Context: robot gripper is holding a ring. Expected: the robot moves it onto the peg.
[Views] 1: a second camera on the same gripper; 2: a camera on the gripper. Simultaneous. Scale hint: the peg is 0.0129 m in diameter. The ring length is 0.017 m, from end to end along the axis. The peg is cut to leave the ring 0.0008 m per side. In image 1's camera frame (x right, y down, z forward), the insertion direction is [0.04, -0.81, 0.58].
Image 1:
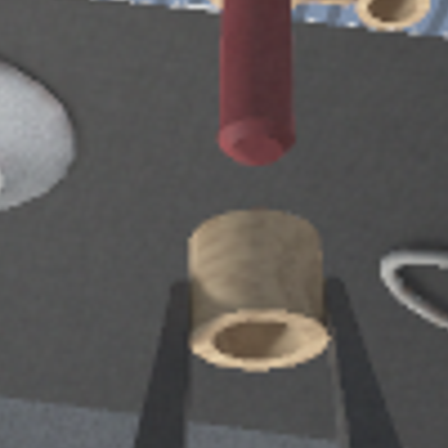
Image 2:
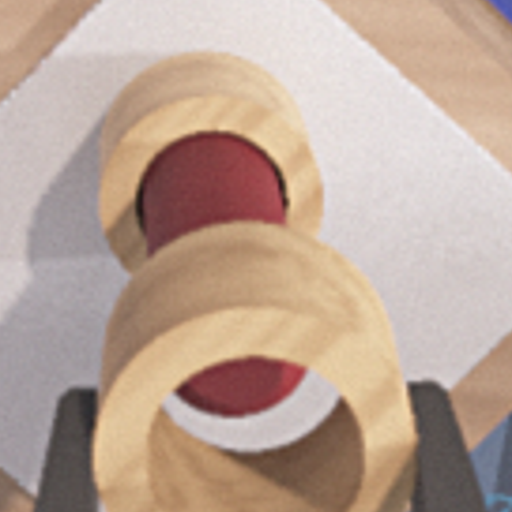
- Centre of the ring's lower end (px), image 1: (254, 242)
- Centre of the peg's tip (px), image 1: (256, 150)
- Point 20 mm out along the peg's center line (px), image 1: (256, 257)
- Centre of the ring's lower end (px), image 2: (248, 358)
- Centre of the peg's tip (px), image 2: (234, 352)
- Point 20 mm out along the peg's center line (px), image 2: (250, 456)
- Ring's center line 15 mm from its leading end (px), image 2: (254, 443)
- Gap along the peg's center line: 14 mm
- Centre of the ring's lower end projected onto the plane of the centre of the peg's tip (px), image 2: (236, 290)
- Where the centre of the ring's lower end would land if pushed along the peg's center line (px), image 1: (254, 167)
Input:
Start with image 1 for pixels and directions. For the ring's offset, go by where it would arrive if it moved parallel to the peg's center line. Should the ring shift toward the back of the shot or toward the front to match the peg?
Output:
Toward the front
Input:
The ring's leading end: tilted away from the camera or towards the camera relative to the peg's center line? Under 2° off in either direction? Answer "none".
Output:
none
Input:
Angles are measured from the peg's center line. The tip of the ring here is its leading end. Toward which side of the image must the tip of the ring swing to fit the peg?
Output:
Right
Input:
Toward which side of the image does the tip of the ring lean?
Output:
Left
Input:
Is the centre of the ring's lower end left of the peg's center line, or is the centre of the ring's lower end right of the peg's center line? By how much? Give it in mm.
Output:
0 mm
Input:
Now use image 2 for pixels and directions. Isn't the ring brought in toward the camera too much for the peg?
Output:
Yes
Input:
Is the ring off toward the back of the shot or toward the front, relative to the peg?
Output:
Toward the front
